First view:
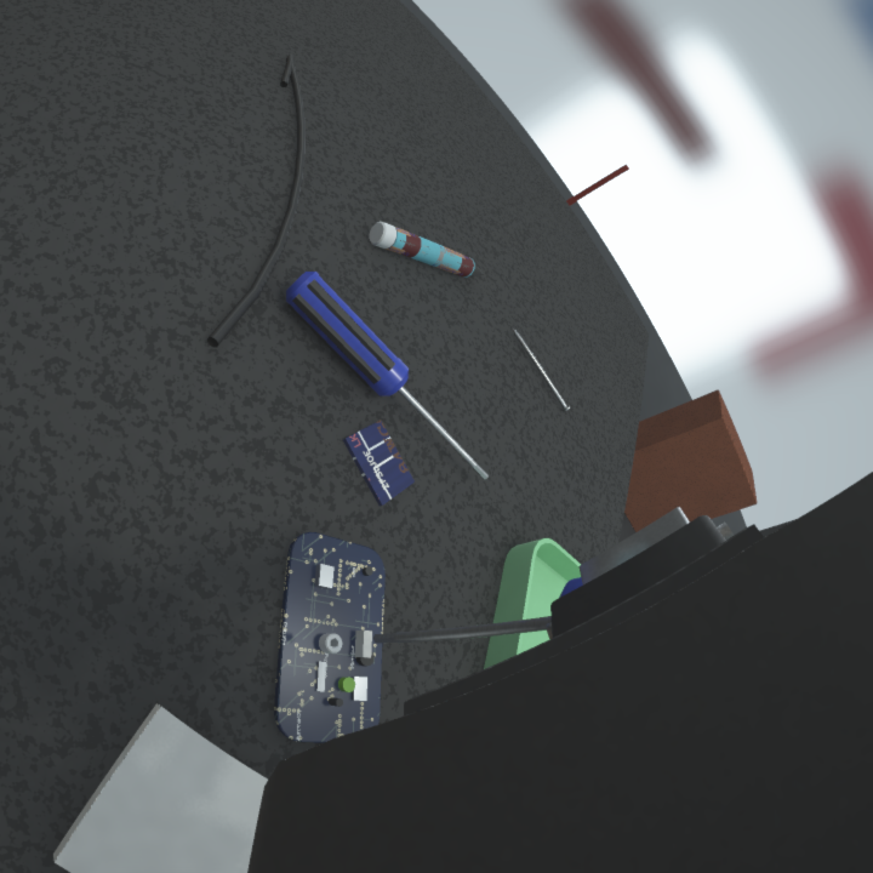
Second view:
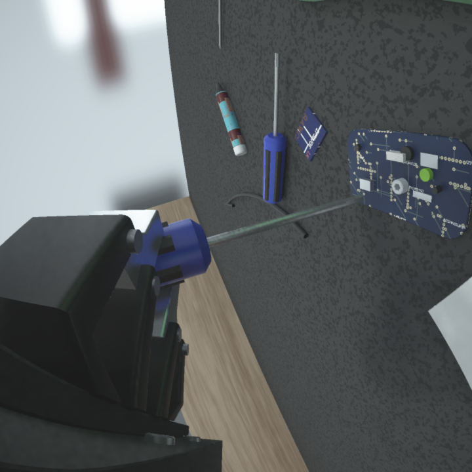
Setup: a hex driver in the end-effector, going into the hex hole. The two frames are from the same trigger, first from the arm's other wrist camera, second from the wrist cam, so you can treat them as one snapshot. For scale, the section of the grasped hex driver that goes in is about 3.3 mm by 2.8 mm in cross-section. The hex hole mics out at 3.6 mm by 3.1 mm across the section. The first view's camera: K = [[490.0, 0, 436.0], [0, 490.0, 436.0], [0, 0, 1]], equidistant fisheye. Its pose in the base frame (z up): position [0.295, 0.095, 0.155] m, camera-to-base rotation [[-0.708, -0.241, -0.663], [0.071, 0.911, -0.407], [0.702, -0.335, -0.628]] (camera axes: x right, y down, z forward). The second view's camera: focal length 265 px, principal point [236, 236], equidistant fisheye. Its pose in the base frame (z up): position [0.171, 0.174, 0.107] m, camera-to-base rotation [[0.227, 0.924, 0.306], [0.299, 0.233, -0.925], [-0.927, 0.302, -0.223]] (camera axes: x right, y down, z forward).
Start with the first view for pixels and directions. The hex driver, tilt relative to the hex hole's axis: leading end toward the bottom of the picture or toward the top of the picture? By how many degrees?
0 degrees

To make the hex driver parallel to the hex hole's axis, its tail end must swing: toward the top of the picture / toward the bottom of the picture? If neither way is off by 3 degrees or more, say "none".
none

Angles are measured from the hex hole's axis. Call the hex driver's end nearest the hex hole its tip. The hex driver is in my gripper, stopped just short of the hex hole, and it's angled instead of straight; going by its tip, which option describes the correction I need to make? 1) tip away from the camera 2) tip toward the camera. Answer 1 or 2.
1

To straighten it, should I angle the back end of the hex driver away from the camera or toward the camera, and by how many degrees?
Toward the camera, 2 degrees
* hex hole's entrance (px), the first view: [334, 643]
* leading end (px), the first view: [376, 638]
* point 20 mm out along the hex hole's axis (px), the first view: [369, 642]
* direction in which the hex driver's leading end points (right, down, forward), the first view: [-0.73, 0.32, 0.61]
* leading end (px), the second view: [361, 198]
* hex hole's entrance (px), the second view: [397, 187]
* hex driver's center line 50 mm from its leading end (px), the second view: [251, 229]
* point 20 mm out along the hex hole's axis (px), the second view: [368, 196]
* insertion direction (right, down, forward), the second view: [0.93, -0.30, 0.22]
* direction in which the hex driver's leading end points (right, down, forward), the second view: [0.93, -0.27, 0.24]
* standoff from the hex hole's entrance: 23.5 mm
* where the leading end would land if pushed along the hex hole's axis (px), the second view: [395, 186]
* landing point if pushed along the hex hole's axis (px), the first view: [334, 640]

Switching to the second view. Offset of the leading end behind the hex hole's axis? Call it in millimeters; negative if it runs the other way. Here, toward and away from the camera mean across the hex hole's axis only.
0.9
